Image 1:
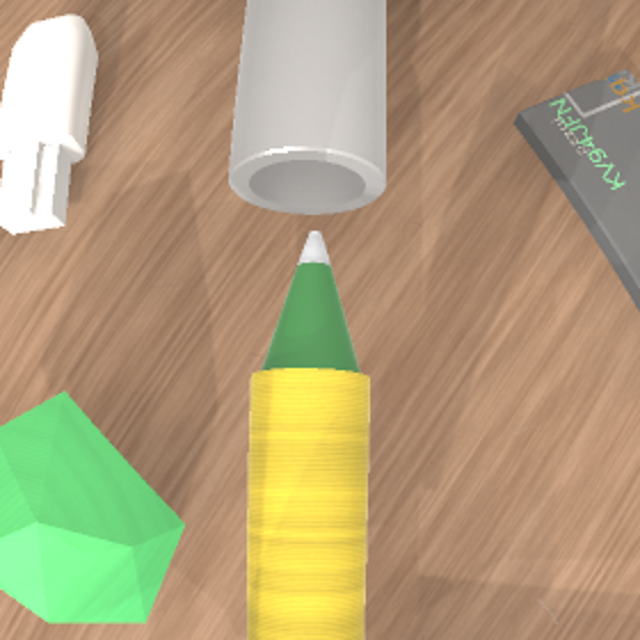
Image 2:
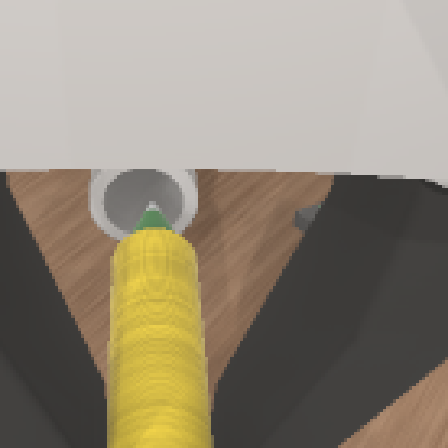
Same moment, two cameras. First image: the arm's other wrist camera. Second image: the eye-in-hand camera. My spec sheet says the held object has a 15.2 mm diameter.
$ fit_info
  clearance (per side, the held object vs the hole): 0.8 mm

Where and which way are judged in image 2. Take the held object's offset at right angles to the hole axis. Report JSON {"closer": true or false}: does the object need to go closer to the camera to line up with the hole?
{"closer": false}

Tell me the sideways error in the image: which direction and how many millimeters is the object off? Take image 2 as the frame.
Right, 1.8 mm

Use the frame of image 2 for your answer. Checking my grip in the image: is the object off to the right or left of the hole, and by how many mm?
Right, 1.8 mm
